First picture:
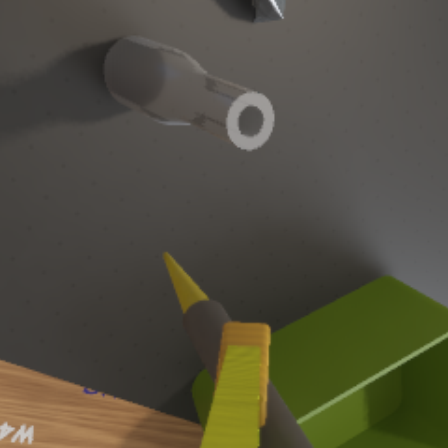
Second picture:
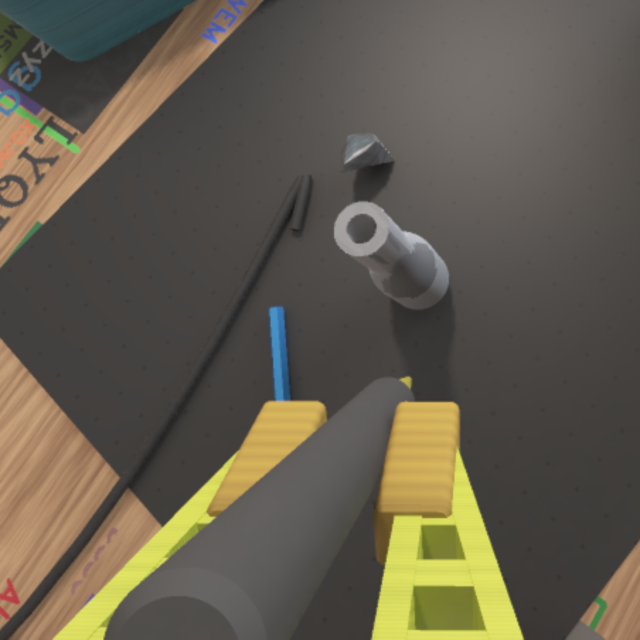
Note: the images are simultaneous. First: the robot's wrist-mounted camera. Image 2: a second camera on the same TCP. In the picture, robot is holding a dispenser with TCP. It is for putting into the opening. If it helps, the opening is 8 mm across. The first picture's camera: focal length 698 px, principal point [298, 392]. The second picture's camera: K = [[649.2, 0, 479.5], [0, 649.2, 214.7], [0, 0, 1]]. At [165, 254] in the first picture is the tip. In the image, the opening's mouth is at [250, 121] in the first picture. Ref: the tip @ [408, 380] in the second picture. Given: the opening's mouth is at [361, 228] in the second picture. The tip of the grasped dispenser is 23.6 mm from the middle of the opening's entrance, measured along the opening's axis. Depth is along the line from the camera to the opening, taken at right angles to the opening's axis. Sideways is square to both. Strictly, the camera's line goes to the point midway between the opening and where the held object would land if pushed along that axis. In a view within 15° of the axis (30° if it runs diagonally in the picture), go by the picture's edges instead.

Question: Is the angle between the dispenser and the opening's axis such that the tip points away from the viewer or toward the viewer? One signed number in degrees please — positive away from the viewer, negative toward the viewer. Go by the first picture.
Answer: +5
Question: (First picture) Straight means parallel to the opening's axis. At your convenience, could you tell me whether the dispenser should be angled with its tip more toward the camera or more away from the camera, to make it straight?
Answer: Toward
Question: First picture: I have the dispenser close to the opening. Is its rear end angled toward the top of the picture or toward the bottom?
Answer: Bottom
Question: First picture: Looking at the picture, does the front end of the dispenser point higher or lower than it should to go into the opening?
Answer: higher
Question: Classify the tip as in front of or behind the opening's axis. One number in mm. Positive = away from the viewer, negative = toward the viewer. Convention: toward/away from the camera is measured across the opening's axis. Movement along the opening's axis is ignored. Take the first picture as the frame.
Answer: -19
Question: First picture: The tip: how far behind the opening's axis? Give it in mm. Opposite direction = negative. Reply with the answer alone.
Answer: -19
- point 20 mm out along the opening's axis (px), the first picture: [293, 139]
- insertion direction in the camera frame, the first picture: [-0.57, -0.48, 0.67]
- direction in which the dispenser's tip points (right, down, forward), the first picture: [-0.41, -0.61, 0.68]
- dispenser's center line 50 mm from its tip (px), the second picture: [359, 440]
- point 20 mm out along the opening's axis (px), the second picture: [336, 206]
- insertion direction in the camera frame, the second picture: [0.11, 0.27, 0.96]
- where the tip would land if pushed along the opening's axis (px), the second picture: [429, 383]
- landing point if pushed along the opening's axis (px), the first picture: [124, 222]
